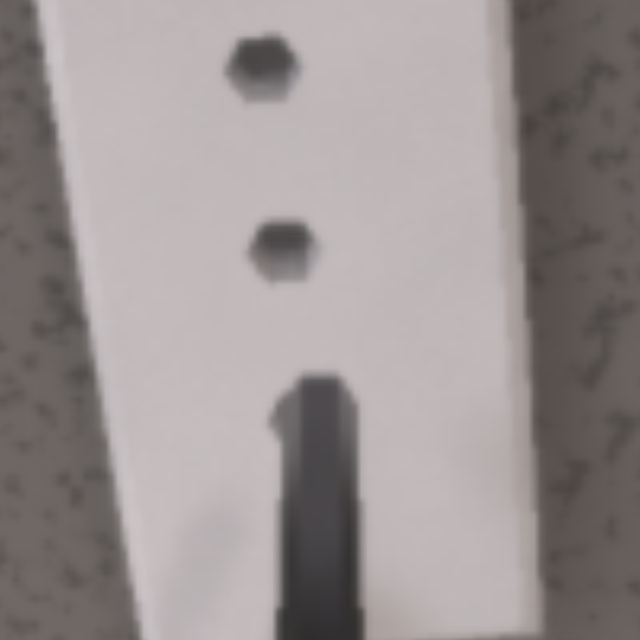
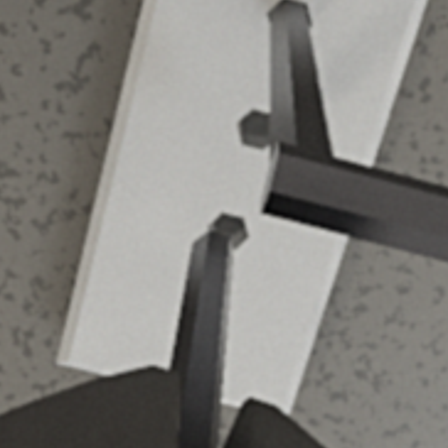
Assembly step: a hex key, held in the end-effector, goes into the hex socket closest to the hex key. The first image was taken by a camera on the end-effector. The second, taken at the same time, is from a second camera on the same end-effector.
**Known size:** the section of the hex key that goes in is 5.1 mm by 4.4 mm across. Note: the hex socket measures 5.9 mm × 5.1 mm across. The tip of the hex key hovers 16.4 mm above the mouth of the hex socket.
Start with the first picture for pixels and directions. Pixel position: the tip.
(319, 399)
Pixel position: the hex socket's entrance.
(284, 251)
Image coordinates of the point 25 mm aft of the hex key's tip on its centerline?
(319, 594)
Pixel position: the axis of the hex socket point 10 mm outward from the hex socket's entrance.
(282, 308)
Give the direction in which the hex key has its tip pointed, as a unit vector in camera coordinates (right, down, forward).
[0.00, -0.65, 0.76]
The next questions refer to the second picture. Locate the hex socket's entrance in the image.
(228, 231)
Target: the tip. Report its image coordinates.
(213, 248)
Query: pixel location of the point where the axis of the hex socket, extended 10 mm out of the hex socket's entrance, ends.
(225, 262)
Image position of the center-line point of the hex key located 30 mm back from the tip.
(195, 384)
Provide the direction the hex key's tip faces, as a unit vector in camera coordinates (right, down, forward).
[-0.01, -0.34, 0.94]
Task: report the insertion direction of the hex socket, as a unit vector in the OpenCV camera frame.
[-0.01, -0.34, 0.94]
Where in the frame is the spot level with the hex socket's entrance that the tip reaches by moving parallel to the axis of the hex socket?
(219, 198)
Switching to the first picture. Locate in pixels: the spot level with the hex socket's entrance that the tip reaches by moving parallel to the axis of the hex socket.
(319, 299)
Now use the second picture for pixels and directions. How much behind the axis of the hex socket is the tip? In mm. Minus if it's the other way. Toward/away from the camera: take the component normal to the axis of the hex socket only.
-4.5
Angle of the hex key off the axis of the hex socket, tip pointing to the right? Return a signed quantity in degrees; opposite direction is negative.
0.0
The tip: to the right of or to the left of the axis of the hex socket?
Left
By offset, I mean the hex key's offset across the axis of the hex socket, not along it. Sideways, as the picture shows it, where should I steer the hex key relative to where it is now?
Further right
